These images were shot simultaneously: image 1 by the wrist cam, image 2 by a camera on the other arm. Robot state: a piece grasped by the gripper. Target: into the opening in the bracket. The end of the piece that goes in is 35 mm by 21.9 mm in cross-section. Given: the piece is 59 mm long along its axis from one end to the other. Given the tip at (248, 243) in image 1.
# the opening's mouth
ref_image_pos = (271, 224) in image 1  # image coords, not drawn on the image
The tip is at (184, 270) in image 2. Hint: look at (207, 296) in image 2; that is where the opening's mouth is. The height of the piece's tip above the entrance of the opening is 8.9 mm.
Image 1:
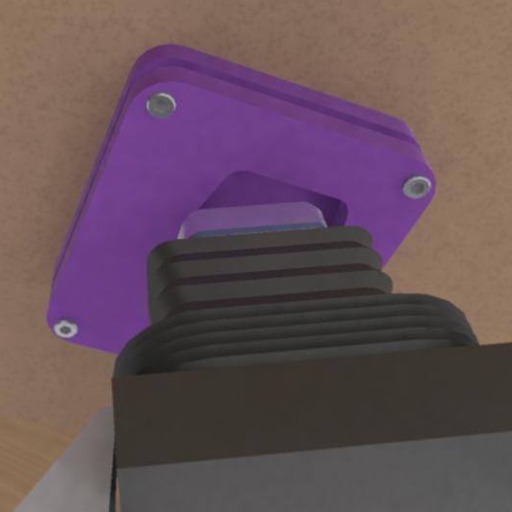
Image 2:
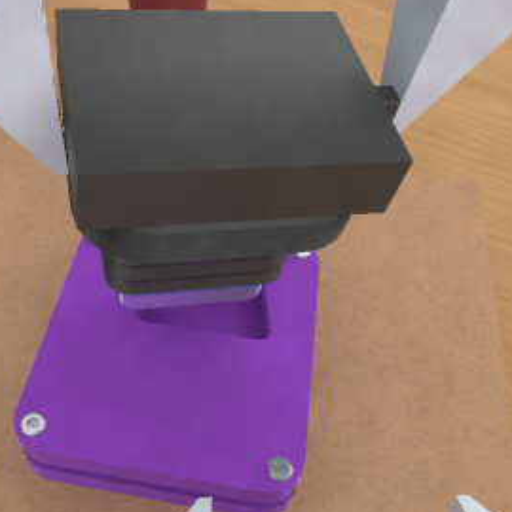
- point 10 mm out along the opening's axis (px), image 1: (277, 255)
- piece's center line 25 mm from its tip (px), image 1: (274, 342)
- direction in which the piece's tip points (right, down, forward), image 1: [-0.09, -0.63, 0.77]
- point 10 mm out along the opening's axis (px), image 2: (209, 271)
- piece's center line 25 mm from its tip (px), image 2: (198, 204)
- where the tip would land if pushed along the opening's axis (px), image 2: (183, 292)
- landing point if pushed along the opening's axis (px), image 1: (244, 216)
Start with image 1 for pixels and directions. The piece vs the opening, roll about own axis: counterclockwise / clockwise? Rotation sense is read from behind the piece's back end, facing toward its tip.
counterclockwise
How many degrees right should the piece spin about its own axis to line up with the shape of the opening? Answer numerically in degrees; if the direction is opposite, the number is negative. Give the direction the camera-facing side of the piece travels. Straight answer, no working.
21
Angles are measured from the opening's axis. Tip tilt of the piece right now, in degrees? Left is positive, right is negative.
+5°
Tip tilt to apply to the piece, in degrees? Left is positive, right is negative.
-5°
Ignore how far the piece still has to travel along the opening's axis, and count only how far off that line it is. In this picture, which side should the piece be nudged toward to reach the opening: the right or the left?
It should be nudged toward the right.
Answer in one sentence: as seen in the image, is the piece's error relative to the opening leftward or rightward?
Its error is leftward.
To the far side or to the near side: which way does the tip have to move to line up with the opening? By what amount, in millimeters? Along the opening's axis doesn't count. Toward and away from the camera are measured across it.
3.4 mm to the far side
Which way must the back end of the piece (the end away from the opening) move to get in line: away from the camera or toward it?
Toward it
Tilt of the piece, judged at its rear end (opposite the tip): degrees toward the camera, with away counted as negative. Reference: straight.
-6°
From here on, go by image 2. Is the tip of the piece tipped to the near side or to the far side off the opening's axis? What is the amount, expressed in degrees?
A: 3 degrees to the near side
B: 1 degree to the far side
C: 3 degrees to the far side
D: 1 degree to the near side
C
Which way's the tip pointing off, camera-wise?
Away from the camera.
